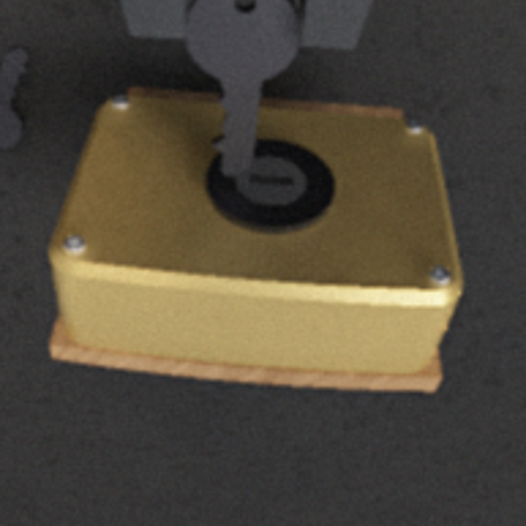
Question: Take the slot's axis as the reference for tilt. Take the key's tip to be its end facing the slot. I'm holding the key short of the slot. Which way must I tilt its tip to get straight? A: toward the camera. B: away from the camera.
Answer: B

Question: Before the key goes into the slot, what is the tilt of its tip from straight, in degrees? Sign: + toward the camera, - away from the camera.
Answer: +3°

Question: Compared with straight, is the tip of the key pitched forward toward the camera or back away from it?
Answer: The tip is pitched forward toward the camera.

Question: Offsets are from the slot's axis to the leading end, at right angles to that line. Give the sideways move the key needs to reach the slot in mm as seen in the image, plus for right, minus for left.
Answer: +8.6 mm

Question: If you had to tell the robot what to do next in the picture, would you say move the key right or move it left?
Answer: I'd say move it right.

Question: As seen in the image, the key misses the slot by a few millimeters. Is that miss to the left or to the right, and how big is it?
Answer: To the left, 8.6 mm
